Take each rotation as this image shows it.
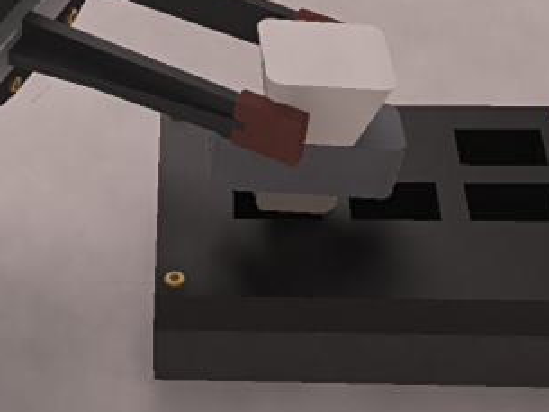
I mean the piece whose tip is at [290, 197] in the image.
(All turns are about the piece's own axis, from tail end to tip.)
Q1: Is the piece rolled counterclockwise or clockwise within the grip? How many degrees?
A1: counterclockwise, 30°
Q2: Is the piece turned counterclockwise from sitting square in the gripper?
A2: yes
